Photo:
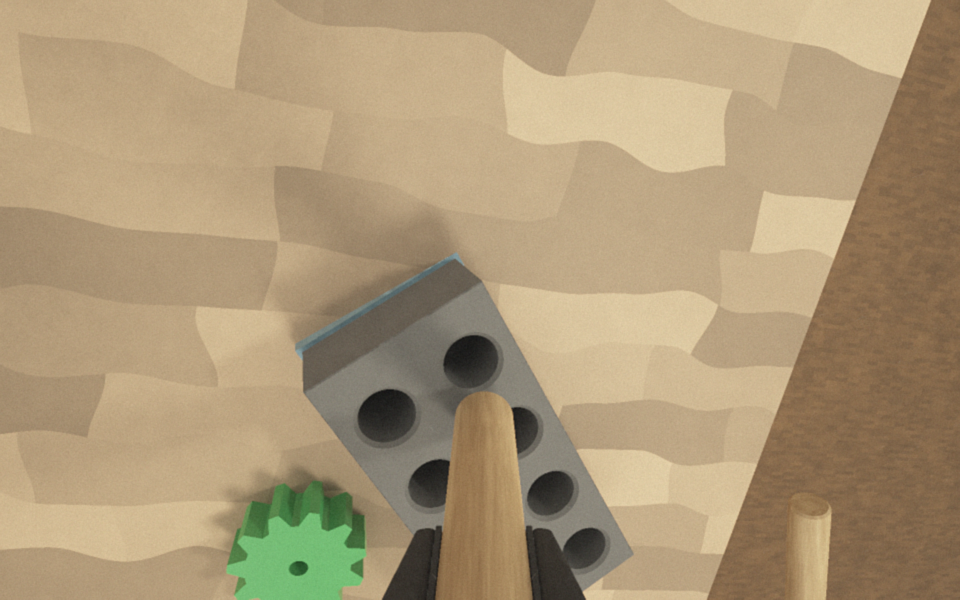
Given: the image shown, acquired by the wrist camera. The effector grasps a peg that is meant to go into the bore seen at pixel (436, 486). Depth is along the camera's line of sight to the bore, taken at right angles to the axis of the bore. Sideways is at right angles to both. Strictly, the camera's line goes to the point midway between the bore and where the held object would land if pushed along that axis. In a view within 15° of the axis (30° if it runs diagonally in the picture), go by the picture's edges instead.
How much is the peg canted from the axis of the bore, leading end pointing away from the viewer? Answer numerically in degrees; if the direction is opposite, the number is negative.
9

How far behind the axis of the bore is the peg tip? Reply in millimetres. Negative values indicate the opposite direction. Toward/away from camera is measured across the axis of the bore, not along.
-20.0

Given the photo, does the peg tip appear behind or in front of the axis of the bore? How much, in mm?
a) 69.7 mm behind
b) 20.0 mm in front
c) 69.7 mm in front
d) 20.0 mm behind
b

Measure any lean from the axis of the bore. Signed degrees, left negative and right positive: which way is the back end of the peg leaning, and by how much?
-15°

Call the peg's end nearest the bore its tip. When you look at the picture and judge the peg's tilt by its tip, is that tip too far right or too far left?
The tip is too far right.
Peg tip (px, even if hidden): (483, 416)
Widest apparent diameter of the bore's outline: 57 px
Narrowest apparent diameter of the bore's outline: 46 px
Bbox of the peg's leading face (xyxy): [459, 393, 508, 439]
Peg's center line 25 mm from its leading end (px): (483, 458)
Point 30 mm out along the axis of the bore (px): (459, 546)
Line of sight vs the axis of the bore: 36°
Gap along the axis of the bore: 7.7 mm
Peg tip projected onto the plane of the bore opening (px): (476, 405)
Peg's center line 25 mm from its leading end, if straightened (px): (511, 458)
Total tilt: 17°
